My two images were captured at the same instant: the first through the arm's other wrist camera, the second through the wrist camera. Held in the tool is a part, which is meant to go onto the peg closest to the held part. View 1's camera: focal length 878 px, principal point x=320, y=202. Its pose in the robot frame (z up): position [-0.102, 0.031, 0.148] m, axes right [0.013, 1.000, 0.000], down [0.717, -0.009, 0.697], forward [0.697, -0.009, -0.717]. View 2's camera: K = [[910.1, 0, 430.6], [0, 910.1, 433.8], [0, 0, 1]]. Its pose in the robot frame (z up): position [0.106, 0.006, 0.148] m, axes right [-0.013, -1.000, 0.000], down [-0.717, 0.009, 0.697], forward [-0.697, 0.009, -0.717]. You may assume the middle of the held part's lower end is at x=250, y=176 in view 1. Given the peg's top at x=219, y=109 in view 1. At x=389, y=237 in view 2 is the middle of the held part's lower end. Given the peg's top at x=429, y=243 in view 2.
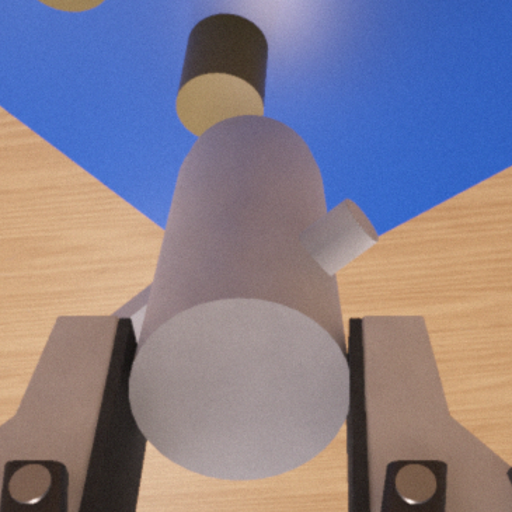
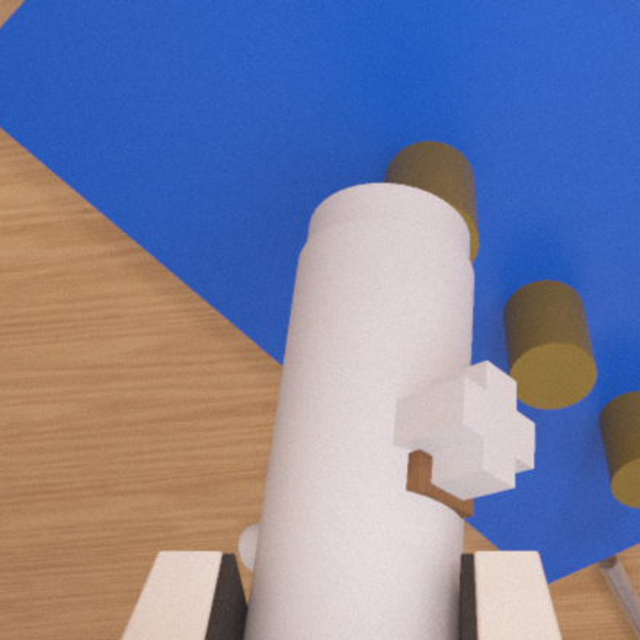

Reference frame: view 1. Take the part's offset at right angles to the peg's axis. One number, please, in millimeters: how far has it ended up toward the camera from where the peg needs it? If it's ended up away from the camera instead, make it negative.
-7.6 mm
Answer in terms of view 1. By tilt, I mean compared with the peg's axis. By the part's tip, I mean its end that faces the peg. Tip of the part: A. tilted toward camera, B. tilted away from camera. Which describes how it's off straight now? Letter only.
B
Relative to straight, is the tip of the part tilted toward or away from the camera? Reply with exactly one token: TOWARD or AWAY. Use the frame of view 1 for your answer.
AWAY
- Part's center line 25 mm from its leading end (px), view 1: x=248, y=229
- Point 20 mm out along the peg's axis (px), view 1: x=211, y=172
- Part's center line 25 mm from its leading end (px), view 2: x=378, y=362
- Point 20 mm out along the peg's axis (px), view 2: x=429, y=307
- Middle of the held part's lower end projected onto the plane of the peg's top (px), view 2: x=391, y=202
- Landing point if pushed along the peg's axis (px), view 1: x=253, y=140
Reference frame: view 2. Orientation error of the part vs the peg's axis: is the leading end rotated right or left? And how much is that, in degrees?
2.3° right
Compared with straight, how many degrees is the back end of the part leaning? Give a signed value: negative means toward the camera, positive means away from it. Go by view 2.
+19.7°
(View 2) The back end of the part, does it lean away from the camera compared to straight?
Yes
